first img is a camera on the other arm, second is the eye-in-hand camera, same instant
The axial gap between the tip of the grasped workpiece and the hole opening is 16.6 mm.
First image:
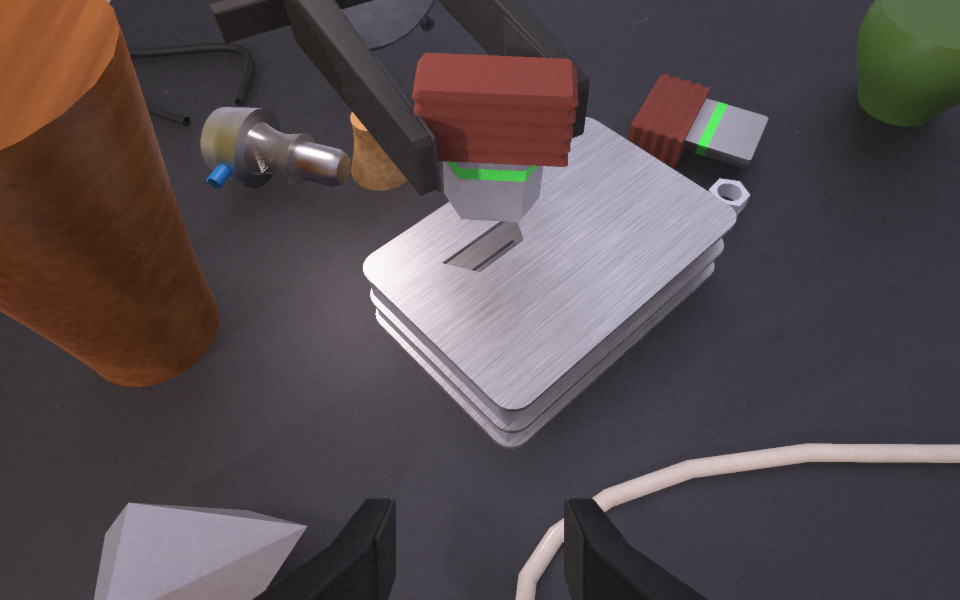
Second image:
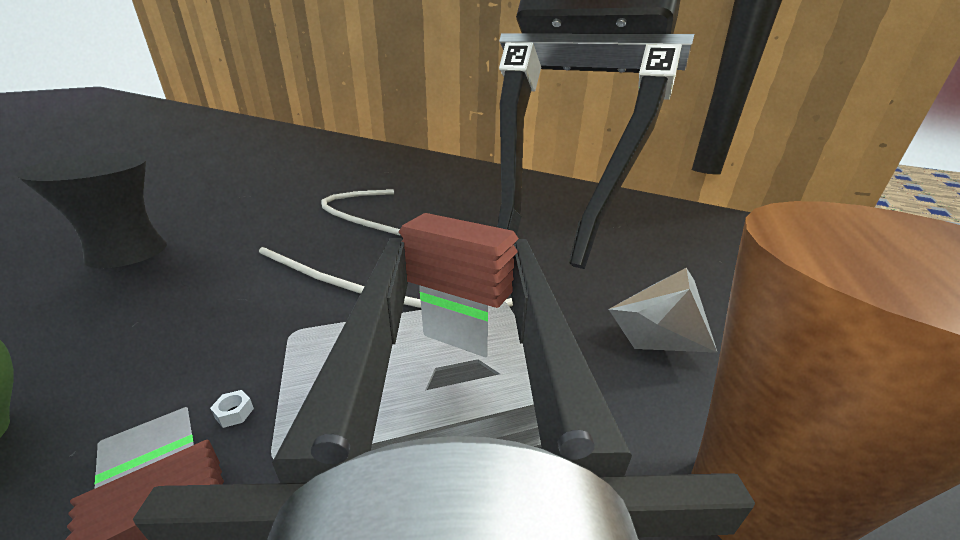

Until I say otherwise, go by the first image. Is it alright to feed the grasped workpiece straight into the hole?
No. Turn the grasped workpiece 45° counterclockwise, as seen from its rear end. Then push it straight in.

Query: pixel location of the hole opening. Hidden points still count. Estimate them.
(490, 246)

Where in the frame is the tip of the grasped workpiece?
(490, 209)

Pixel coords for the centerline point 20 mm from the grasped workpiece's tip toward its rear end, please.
(493, 158)

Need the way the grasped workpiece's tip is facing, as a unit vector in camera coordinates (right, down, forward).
[-0.01, 0.56, 0.83]

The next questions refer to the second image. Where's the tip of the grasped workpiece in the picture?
(460, 340)

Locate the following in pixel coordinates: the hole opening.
(460, 372)

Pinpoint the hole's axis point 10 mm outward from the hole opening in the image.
(460, 353)

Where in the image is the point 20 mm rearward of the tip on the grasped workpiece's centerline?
(459, 295)

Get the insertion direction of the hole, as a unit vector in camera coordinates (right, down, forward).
[-0.03, 0.86, 0.51]

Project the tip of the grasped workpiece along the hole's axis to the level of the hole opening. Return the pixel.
(460, 372)

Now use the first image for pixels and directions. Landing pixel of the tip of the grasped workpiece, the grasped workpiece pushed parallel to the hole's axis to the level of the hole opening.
(491, 246)

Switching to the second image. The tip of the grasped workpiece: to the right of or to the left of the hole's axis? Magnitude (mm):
0 mm

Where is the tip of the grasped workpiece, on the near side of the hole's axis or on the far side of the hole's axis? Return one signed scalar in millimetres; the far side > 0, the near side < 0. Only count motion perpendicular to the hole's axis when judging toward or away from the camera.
0
